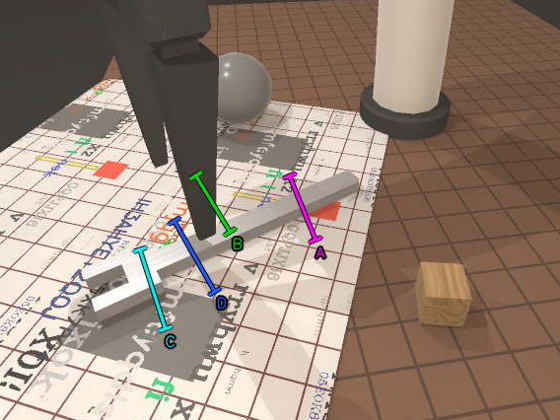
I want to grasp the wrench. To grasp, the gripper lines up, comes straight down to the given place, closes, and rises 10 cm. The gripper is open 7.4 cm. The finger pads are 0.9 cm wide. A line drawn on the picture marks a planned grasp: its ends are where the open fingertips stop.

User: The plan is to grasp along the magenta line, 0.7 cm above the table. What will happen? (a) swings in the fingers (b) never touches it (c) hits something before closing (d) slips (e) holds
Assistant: a
